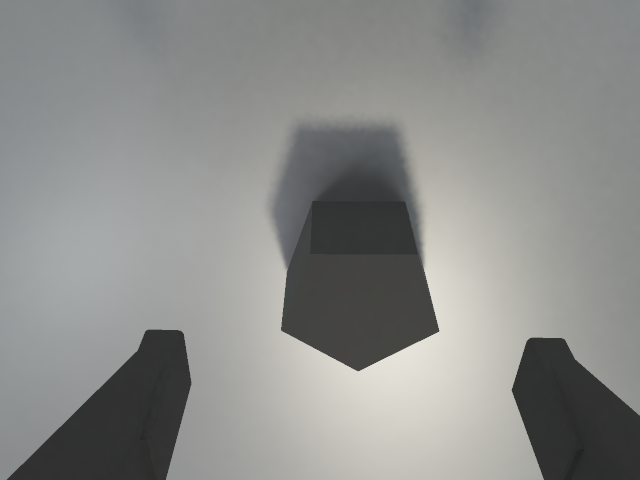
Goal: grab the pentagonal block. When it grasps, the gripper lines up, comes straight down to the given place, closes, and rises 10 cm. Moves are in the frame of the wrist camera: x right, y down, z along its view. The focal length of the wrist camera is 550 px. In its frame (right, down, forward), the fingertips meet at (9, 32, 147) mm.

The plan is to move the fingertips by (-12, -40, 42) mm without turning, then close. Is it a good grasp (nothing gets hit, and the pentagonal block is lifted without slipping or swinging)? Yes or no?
No

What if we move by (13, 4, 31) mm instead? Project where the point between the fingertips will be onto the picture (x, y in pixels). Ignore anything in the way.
(388, 352)

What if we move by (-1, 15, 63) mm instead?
(340, 365)

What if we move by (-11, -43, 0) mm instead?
(312, 201)

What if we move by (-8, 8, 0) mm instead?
(323, 391)

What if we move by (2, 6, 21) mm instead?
(357, 366)

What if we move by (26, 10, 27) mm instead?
(429, 374)

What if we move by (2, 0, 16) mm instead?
(358, 349)
